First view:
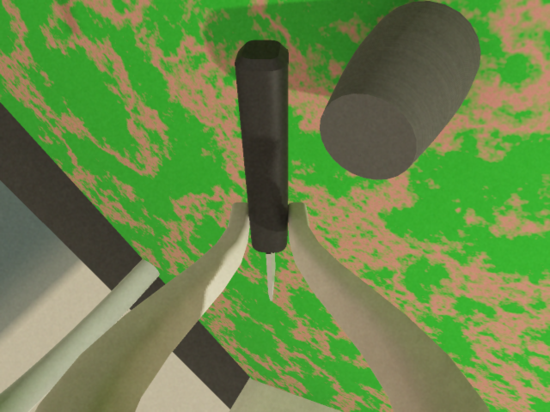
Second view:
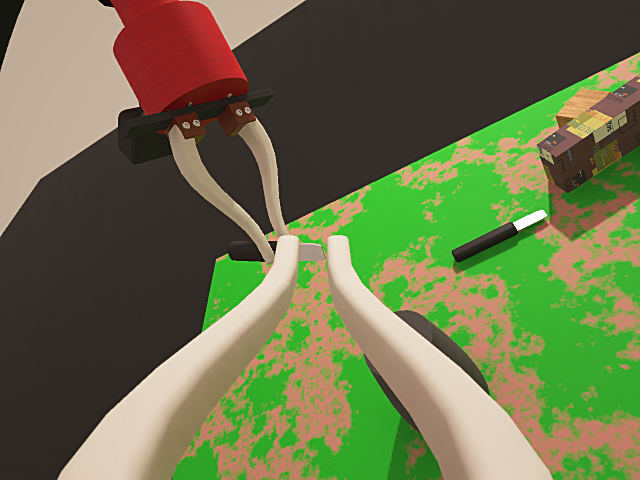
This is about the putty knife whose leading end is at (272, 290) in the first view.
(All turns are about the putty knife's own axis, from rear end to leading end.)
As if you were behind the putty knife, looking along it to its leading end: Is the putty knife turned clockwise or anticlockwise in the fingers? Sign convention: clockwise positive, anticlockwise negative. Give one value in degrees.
4.6

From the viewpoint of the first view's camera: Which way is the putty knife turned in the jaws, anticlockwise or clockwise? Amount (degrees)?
clockwise, 4.6°

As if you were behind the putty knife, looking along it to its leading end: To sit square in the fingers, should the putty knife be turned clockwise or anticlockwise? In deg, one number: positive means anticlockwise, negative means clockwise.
4.6

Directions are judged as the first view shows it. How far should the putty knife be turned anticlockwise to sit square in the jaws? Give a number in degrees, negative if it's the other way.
4.6
